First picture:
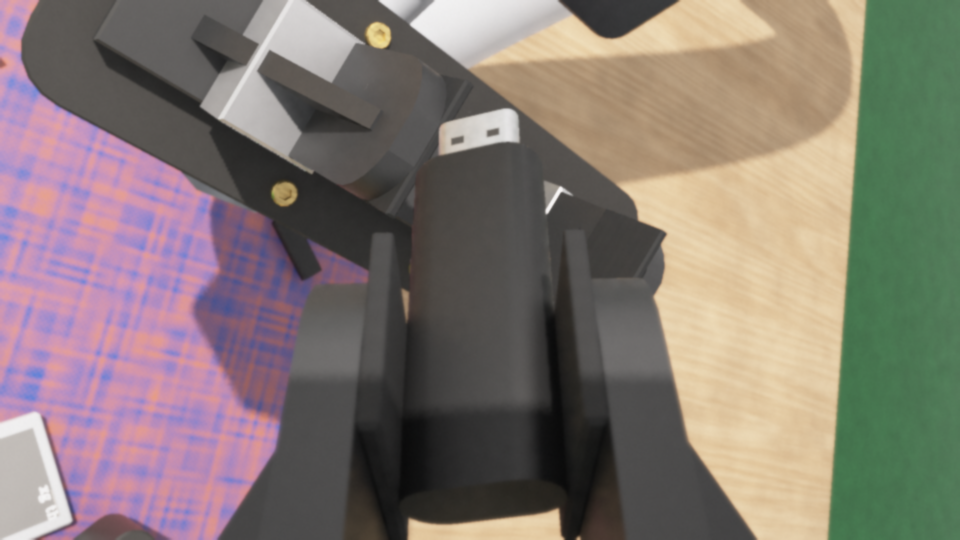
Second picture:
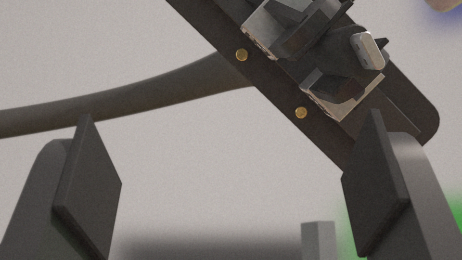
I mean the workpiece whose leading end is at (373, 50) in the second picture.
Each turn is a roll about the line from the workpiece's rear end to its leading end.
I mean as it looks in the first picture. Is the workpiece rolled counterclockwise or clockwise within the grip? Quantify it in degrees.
Counterclockwise, 16°
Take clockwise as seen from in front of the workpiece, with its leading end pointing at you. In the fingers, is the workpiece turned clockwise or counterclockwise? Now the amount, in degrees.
Clockwise, 16°
